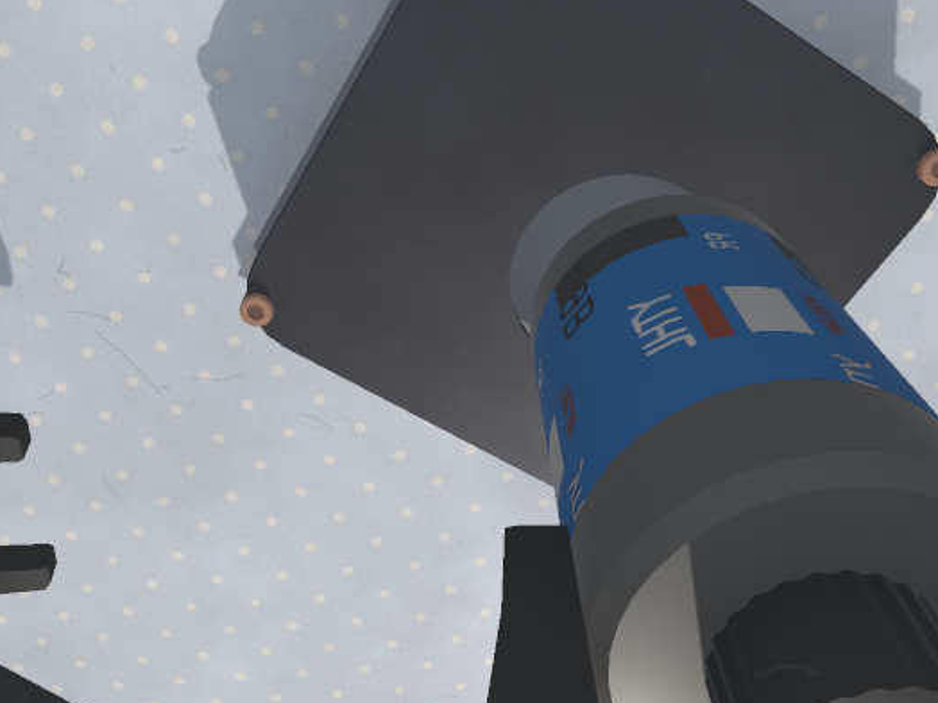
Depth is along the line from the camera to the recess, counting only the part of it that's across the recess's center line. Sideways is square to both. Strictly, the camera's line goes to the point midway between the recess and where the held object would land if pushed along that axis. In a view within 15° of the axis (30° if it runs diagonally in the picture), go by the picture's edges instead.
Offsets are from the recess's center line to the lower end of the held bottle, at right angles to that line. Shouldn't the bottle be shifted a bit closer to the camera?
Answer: No
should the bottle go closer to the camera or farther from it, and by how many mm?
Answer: farther from the camera, 12 mm
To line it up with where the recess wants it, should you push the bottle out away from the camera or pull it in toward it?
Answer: Push out
